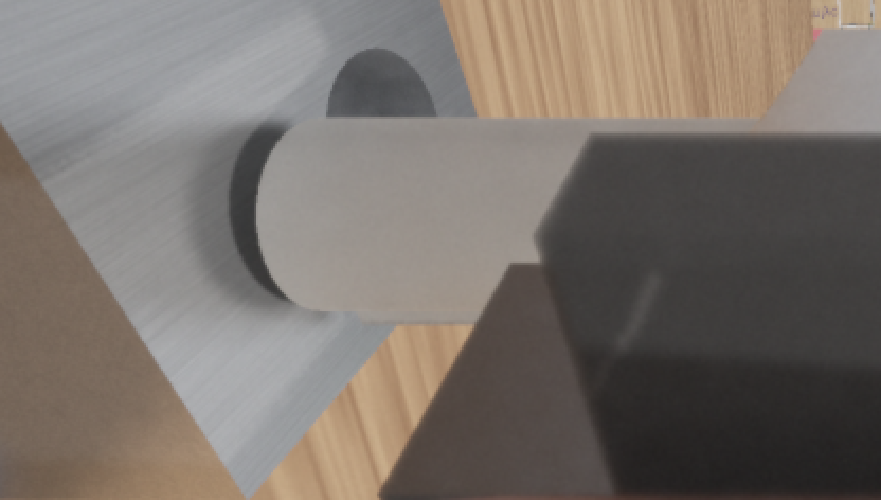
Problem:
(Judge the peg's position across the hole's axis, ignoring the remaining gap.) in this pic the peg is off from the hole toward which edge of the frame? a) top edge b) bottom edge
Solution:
b
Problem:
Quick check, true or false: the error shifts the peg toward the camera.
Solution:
True
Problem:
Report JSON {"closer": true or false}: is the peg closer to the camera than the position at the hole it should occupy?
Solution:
{"closer": true}
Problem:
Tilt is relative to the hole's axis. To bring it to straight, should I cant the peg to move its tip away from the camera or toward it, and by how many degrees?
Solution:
Tip away from the camera, 3°
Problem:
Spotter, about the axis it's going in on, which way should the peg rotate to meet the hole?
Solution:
Clockwise
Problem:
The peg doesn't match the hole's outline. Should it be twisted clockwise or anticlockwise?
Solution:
clockwise
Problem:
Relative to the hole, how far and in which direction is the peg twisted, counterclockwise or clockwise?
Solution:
It's twisted 5° counterclockwise.
